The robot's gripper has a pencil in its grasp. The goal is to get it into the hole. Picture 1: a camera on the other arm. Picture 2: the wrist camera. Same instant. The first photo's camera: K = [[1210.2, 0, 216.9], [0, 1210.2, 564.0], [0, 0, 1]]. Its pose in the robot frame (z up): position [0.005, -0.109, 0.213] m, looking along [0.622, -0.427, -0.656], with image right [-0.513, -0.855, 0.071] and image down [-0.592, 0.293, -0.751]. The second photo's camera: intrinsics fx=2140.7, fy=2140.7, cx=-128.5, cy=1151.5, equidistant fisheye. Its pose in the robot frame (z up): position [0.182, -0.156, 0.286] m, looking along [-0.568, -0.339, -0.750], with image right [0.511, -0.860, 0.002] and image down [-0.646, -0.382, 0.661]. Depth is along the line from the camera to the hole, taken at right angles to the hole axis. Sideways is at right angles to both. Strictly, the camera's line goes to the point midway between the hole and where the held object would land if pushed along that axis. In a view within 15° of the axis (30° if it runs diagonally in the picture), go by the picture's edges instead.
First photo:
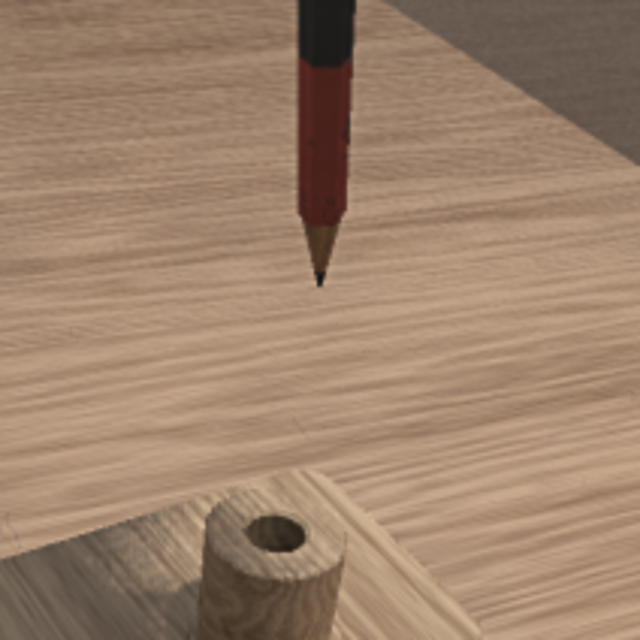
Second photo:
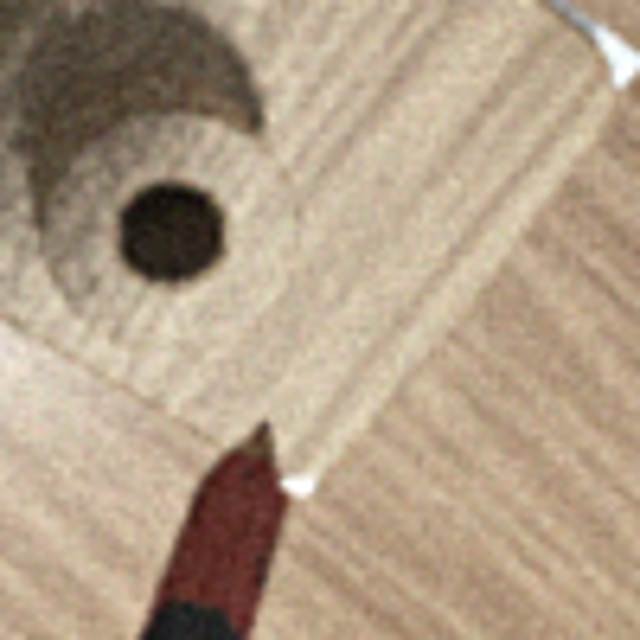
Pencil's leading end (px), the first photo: (319, 285)
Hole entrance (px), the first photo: (276, 530)
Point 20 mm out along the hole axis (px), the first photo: (288, 442)
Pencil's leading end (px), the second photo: (266, 424)
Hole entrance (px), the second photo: (172, 235)
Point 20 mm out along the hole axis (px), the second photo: (198, 296)
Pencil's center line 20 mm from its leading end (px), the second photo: (233, 521)
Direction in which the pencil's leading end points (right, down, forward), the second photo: [0.27, -0.65, 0.71]
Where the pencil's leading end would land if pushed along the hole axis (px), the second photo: (186, 246)
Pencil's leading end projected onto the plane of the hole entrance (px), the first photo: (285, 528)

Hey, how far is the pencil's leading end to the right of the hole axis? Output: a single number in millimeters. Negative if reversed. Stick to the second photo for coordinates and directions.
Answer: 0.9

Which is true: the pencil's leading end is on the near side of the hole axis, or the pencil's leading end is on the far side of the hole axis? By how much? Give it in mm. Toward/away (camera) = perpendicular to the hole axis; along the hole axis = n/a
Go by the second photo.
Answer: 1.7 mm to the far side

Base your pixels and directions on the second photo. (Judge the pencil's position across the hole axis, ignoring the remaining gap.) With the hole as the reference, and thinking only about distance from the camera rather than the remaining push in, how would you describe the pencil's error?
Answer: Further from the camera than the target
